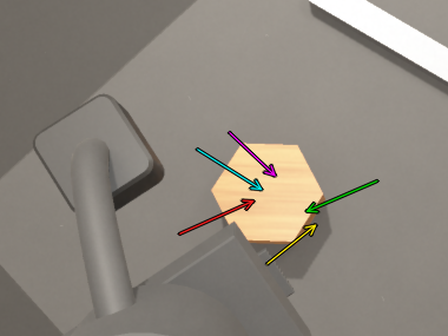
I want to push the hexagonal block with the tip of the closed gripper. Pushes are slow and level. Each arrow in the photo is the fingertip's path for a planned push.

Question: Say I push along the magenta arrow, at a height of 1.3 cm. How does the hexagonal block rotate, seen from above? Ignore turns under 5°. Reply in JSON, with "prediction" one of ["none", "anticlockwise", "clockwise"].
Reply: {"prediction": "clockwise"}
